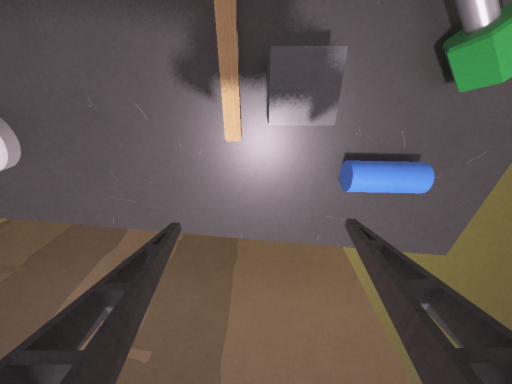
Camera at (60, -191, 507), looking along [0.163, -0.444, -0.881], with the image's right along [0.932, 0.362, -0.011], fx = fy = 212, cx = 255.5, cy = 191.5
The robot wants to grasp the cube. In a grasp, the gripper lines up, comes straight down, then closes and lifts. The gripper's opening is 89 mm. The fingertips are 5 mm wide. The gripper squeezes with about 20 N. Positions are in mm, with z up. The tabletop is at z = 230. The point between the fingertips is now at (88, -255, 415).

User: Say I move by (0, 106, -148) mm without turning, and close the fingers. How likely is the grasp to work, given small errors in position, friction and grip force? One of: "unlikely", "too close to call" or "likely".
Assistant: unlikely

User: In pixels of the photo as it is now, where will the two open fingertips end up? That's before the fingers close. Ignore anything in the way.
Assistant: (254, 44) and (350, 40)

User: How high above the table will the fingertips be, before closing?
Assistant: 36 mm

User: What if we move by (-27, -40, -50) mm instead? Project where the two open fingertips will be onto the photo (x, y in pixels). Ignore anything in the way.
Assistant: (158, 214) and (267, 212)
